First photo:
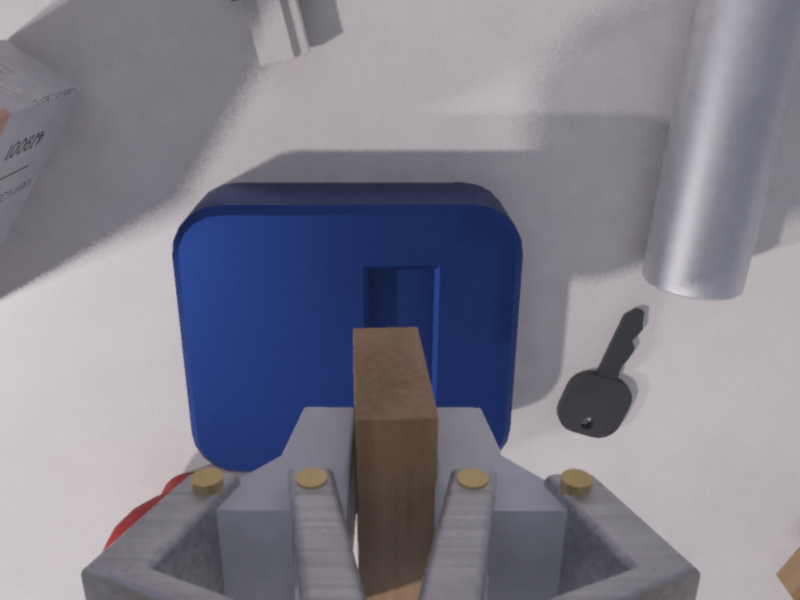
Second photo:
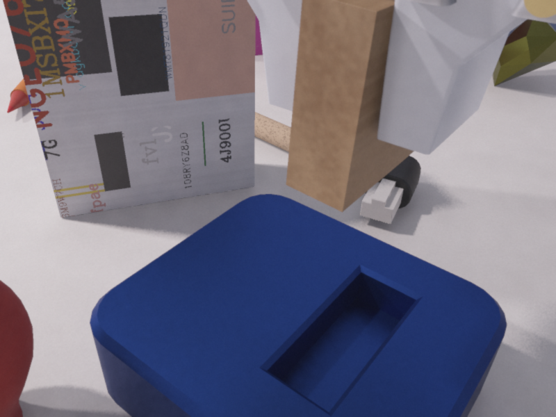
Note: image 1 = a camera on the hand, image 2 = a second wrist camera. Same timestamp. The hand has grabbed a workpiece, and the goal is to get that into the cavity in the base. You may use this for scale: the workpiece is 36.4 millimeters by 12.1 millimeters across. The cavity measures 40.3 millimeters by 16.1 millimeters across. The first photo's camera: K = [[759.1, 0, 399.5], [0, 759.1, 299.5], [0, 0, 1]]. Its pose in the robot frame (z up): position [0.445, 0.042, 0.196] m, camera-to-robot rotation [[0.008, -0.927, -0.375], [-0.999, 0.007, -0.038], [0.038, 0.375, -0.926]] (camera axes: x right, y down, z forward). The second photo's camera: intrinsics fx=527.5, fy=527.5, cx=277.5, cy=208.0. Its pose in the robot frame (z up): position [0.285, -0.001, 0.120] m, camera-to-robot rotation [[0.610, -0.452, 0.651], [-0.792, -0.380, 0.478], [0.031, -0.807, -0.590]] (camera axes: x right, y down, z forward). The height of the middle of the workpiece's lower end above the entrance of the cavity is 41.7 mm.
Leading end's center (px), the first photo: (385, 412)
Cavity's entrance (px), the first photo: (400, 346)
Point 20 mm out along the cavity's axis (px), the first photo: (404, 385)
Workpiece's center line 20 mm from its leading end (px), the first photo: (391, 471)
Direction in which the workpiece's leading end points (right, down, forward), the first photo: [-0.07, -0.37, 0.93]
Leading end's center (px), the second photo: (365, 158)
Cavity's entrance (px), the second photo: (347, 329)
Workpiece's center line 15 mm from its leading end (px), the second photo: (378, 88)
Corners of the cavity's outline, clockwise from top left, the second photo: (361, 268), (417, 296), (329, 408), (267, 367)
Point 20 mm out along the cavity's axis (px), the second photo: (358, 265)
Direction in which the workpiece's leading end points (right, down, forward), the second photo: [-0.06, 0.80, 0.60]
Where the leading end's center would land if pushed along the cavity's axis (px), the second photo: (343, 305)
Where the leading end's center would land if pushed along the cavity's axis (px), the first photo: (381, 326)
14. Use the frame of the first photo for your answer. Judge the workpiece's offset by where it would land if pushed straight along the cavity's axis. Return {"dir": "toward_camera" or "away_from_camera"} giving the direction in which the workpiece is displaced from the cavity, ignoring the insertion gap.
{"dir": "toward_camera"}
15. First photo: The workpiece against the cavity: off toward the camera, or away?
toward the camera
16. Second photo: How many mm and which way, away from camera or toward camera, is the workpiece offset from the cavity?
7 mm away from the camera.
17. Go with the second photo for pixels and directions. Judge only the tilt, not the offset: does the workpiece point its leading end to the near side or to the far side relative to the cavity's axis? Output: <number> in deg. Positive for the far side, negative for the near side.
0
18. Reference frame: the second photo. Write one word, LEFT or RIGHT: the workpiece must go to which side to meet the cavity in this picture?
RIGHT
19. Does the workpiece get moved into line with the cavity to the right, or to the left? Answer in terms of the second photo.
right
